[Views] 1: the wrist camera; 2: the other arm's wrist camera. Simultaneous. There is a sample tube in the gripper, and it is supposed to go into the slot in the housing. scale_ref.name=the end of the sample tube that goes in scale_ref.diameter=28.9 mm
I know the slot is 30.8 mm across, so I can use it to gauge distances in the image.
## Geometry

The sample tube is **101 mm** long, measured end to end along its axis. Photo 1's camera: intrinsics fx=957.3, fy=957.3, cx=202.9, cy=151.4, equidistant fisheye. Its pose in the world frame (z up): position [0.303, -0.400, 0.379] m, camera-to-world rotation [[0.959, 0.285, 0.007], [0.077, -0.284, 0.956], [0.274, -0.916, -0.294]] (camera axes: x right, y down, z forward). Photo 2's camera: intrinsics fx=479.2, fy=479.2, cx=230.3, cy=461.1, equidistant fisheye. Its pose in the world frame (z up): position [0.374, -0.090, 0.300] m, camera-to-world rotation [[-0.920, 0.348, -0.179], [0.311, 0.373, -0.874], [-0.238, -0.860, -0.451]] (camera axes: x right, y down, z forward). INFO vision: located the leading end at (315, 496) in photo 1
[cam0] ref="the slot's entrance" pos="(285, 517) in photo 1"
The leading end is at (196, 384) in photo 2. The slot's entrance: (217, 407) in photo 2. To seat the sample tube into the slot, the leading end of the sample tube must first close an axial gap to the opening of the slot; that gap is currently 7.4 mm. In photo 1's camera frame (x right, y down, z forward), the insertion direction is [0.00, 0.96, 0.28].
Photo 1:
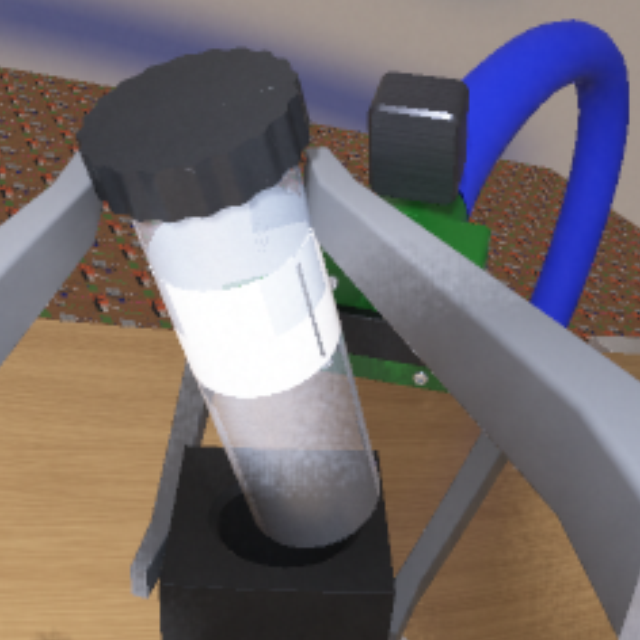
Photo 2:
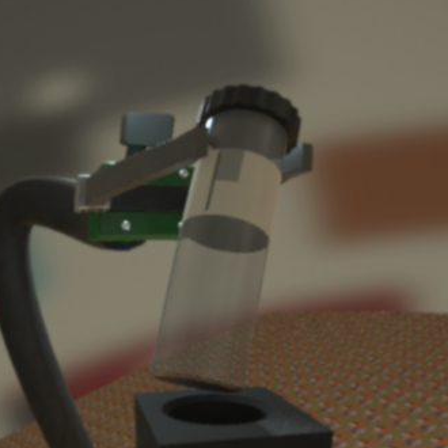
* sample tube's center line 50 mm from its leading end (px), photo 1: (263, 339)
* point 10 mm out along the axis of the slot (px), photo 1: (286, 482)
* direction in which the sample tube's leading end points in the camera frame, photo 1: [0.27, 0.82, 0.51]
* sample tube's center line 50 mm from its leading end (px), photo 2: (225, 235)
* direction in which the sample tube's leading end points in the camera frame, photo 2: [-0.18, 0.98, 0.04]
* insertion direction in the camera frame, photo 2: [-0.03, 0.92, 0.38]
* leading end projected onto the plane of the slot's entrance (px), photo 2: (196, 408)
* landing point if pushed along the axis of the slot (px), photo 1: (313, 521)
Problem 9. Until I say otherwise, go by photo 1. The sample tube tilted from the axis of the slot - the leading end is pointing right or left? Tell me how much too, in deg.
right, 13.6°
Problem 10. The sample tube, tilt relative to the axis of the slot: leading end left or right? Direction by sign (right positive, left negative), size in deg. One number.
13.6
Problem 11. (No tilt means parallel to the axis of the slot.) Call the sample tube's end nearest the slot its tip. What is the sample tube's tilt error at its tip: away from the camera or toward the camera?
The tip is off by 17.0° away from the camera.
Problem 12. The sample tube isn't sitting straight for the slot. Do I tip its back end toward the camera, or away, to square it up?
Away
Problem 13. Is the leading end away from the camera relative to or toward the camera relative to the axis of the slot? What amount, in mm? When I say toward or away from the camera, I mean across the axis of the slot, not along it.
toward, 1.1 mm
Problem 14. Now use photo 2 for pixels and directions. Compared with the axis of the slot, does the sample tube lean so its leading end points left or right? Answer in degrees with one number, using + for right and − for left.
-9.5
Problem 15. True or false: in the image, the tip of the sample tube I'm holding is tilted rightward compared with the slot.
False
